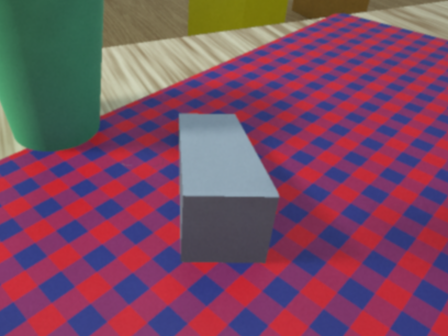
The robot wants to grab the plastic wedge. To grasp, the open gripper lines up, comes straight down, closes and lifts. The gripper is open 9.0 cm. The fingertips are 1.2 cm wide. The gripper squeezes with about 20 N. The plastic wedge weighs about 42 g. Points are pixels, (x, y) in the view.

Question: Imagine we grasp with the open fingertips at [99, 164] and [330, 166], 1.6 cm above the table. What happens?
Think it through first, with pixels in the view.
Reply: Way in: clear.
The fingers overlap it by 0.7 cm from their tips.
Width at the pads: 2.8 cm
Once gripped, the pads press on it head-on.
Weight: about 42 g
Center of mass: [217, 176], 0.0 cm horizontally from the middle of where it's gripped
The pads can hold that.
Answer: It's held firmly, and lifts cleanly.
